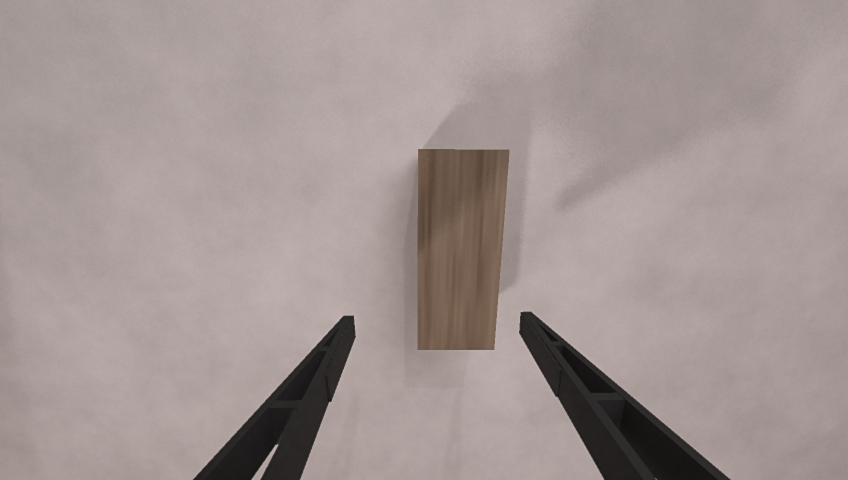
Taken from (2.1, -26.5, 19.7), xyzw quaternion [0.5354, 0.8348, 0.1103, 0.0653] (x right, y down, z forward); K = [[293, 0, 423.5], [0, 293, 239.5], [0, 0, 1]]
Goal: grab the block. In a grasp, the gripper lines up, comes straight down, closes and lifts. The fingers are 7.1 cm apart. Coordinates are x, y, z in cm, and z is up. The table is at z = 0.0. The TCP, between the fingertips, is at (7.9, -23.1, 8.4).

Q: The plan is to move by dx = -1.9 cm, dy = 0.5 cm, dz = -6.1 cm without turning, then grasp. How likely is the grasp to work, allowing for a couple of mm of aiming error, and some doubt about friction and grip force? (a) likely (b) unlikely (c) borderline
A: a

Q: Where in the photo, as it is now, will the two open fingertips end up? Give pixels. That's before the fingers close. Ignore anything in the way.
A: (396, 251) and (510, 248)

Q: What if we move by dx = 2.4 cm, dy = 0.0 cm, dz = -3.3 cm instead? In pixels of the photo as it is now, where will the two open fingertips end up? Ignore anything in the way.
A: (351, 329) and (478, 327)

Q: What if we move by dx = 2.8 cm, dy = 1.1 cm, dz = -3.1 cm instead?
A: (368, 344) and (494, 341)

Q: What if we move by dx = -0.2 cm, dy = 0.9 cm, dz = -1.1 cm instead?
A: (379, 316) and (530, 313)

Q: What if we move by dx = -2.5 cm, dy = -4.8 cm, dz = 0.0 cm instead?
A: (264, 229) and (444, 225)

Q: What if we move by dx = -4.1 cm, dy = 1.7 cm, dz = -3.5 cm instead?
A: (428, 238) and (564, 235)

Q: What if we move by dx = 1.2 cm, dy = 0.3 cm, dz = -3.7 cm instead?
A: (365, 310) and (491, 307)

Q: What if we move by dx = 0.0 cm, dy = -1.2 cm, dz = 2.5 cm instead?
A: (307, 353) and (514, 348)

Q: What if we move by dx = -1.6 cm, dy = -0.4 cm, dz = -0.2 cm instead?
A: (360, 288) and (527, 284)
